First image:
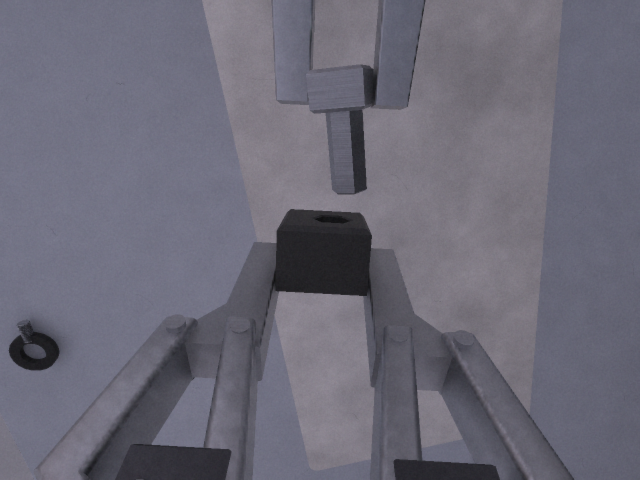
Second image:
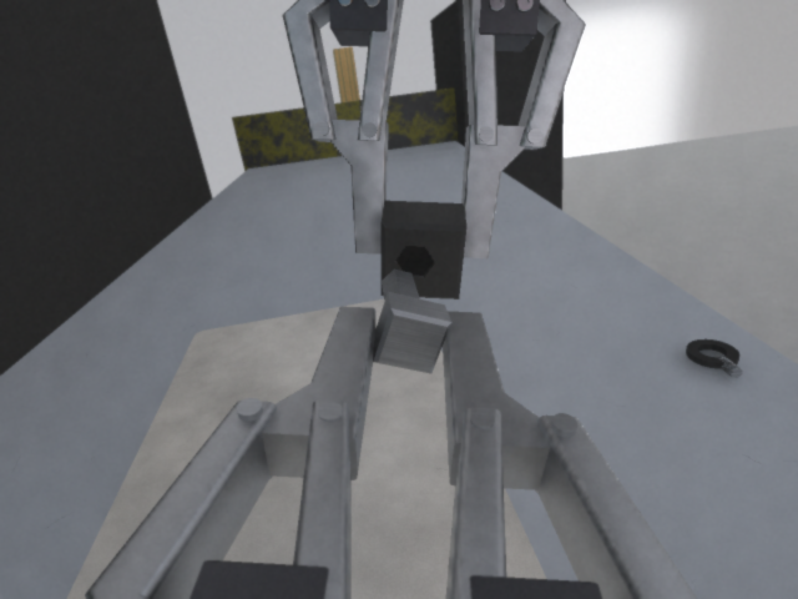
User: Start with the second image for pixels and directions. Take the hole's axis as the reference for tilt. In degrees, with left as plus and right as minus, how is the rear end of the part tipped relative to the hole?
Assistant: -8°
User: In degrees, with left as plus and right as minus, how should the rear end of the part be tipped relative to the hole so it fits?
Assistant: +8°
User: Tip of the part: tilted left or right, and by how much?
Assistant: Left by 8°
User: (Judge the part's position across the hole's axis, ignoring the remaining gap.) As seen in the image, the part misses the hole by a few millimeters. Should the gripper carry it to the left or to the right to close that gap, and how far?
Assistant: To the right, 4.7 mm
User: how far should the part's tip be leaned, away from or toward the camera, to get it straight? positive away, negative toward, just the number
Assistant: -7°
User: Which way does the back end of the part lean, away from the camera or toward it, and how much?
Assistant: Toward the camera, 7 degrees.
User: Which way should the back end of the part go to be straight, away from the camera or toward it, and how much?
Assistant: Away from the camera, 7 degrees.
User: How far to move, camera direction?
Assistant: 3.6 mm toward the camera.
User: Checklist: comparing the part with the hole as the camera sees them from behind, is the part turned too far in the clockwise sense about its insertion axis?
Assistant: Yes
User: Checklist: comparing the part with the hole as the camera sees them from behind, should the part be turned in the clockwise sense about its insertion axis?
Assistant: No
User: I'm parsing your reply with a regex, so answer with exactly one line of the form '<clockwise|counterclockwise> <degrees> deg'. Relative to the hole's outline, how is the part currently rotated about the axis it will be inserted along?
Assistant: clockwise 16 deg
